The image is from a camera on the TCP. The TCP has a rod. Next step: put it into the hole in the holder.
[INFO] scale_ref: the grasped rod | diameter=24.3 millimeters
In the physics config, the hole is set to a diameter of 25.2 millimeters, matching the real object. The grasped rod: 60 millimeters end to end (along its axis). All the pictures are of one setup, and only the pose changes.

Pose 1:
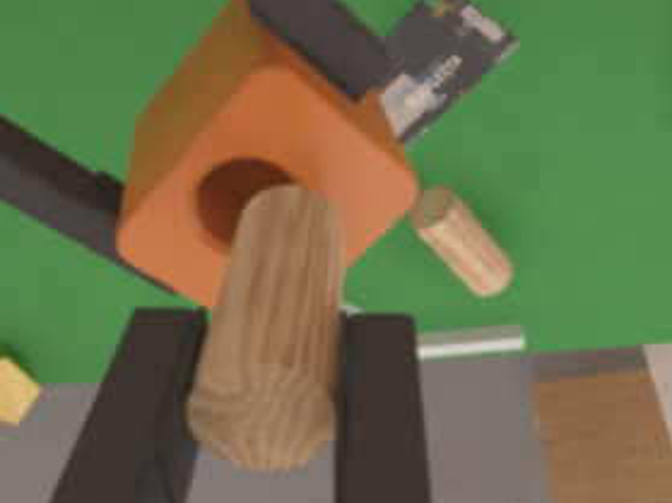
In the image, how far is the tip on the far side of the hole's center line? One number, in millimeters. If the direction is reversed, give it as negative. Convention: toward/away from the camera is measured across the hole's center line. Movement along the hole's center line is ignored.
1
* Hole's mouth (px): (248, 209)

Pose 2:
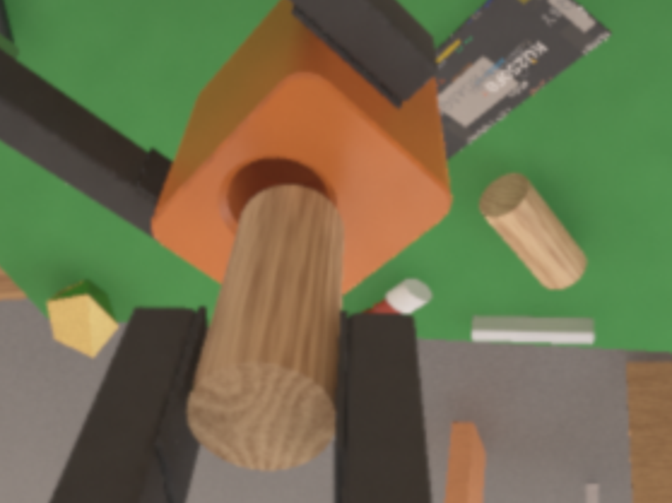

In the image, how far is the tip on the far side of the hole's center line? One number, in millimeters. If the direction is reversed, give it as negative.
-1
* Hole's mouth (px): (277, 206)

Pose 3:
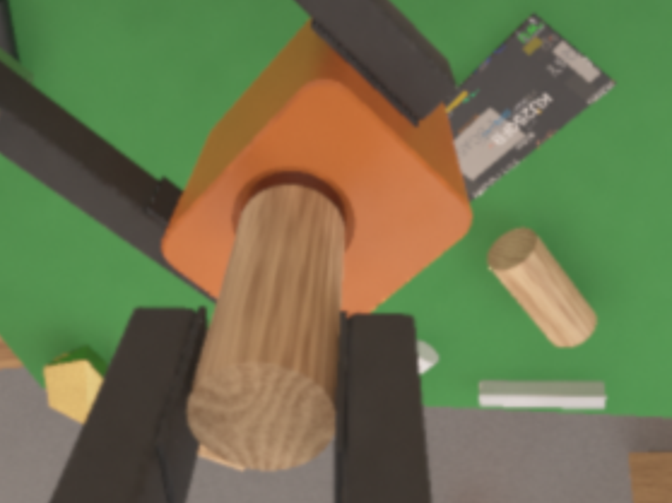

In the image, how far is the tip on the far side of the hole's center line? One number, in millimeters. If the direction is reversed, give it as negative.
0
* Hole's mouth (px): (293, 223)

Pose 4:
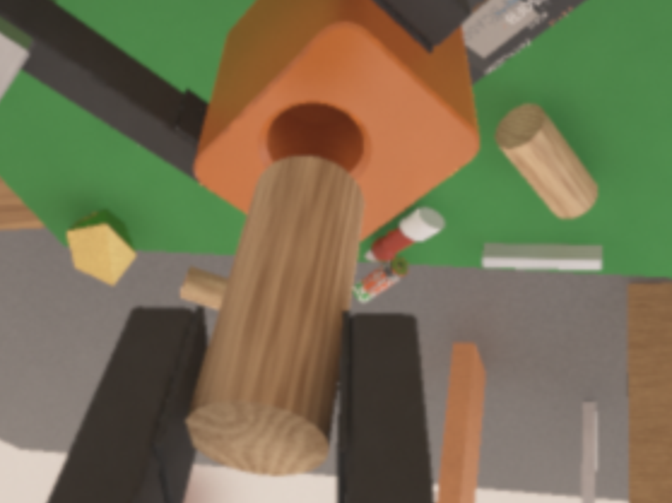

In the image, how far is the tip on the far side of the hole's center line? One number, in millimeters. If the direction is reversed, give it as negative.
-8
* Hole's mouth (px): (314, 149)
